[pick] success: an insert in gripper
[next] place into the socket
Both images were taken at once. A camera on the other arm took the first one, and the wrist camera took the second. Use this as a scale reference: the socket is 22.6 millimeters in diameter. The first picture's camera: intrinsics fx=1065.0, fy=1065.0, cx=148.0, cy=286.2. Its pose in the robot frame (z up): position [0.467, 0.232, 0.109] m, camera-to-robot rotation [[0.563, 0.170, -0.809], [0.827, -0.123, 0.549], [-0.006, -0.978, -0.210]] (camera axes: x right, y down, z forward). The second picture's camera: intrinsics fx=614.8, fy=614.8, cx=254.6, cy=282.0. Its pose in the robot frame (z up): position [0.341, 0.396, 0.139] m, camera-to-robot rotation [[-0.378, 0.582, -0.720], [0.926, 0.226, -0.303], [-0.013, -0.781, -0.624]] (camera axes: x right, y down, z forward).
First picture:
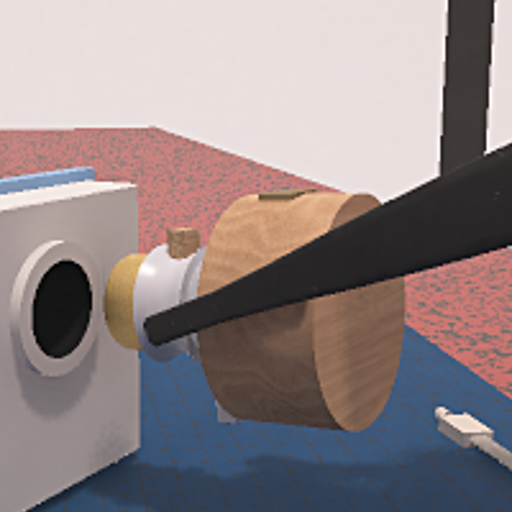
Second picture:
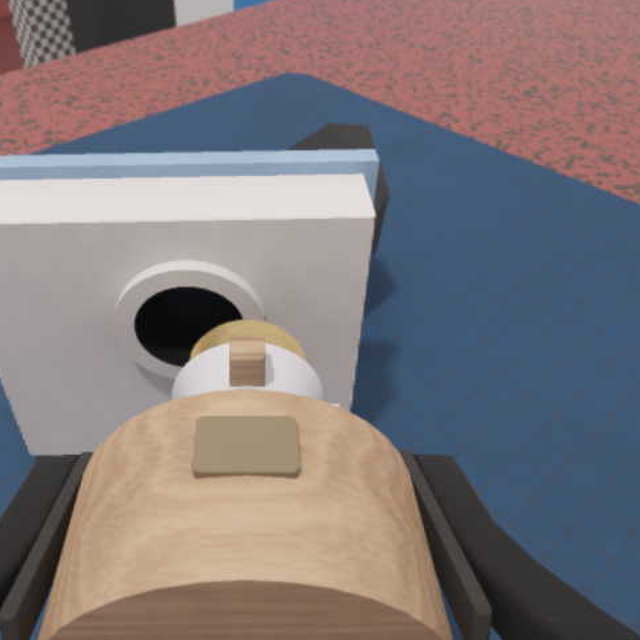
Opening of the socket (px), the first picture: (63, 309)
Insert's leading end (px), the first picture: (130, 301)
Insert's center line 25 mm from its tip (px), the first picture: (225, 306)
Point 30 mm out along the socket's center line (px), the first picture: (176, 326)
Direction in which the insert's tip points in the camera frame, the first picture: [-0.83, -0.03, 0.55]
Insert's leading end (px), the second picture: (247, 363)
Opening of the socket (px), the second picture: (189, 329)
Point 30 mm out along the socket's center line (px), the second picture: (176, 453)
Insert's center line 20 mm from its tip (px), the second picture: (247, 445)
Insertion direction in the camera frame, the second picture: [-0.01, -0.62, 0.78]
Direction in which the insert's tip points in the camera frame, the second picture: [-0.01, -0.56, 0.83]
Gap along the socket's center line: 10.5 mm
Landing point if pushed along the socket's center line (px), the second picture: (247, 326)
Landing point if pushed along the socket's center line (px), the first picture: (93, 296)

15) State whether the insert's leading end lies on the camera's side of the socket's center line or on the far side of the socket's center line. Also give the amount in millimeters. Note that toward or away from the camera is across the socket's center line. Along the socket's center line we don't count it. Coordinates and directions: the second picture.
1.7 mm to the camera's side

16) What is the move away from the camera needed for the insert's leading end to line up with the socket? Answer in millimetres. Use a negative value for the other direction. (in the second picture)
1.7

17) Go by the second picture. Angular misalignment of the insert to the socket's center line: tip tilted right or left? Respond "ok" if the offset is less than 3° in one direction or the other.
ok

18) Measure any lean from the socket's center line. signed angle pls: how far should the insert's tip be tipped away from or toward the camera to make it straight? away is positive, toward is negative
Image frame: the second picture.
-5°

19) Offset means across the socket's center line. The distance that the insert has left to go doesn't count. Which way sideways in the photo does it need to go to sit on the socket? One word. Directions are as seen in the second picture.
left
